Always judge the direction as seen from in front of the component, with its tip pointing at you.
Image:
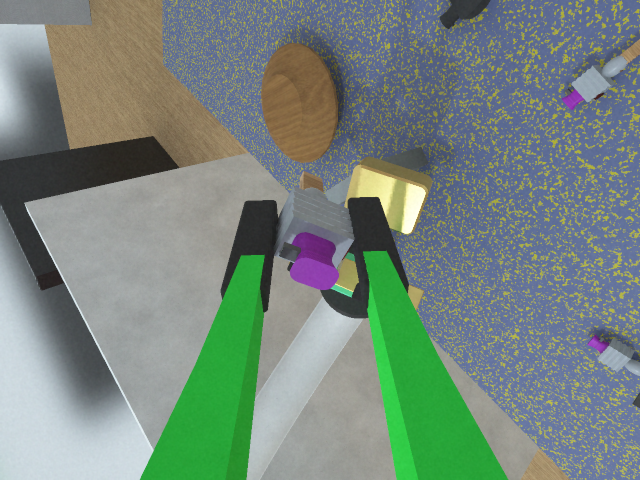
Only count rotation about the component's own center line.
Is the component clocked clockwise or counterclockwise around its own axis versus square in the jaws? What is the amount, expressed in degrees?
Counterclockwise, 26.9°
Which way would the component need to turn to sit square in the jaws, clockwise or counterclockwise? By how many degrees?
Clockwise, 26.9°
